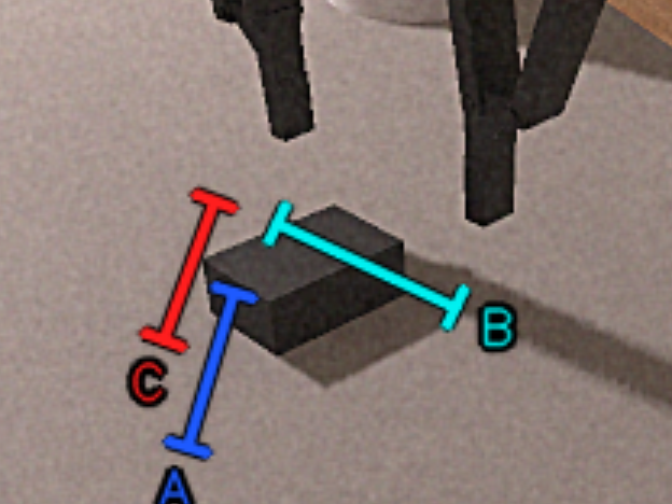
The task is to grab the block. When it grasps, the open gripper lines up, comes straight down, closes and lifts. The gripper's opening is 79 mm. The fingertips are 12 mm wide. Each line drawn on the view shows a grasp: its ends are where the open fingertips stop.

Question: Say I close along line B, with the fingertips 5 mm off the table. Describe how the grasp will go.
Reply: It's held firmly, and lifts cleanly.
